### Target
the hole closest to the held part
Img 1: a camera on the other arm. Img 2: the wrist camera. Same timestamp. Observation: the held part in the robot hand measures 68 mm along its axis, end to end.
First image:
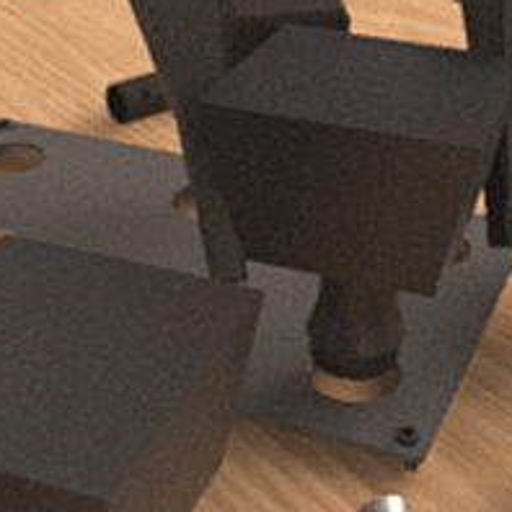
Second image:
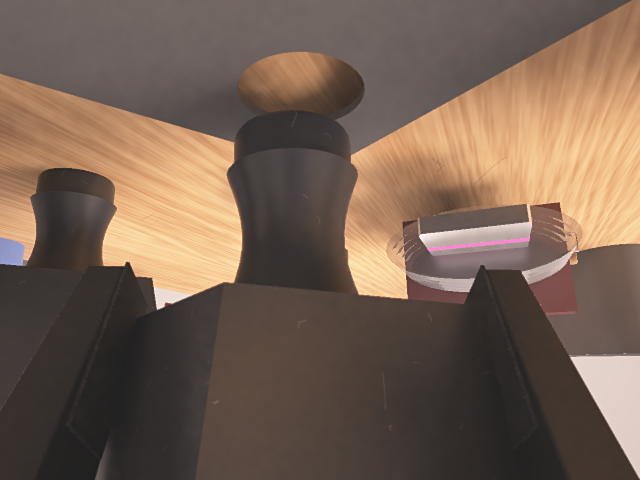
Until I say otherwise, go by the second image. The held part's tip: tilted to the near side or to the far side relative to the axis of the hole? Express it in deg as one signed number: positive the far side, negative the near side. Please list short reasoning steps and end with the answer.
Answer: If it were straight, the held part would be seen about 62° from end-on
It's seen about 62° from end-on
Its rear end leans 62 - 62 = 0°
Answer: 0
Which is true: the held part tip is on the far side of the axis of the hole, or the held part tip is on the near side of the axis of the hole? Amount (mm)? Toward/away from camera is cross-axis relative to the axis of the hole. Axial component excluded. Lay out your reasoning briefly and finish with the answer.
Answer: The second image: tip at (292, 139), hole at (301, 93)
The first image: tip at (353, 355), hole at (355, 372)
Let g be the gap along the axis, d the offset away from the second image's camera, and s the offset to the right in the second image
s ≈ -1.6 mm
In the second image it looks 8.3 mm out along the axis: 0.84 g + 0.54 d + 0.01 s = 8.3
In the first image it looks 4.0 mm out along the axis: 0.8 g - 0.57 d + 0.18 s = 4.0
Solving: g = 7.7 mm, d = 3.3 mm
Answer: far side, 3.3 mm
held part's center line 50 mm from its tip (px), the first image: (367, 161)
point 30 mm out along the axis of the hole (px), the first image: (362, 267)
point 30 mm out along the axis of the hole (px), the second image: (302, 252)
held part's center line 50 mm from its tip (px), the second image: (295, 429)
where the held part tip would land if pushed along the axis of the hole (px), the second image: (292, 103)
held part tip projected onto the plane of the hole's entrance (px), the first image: (352, 381)
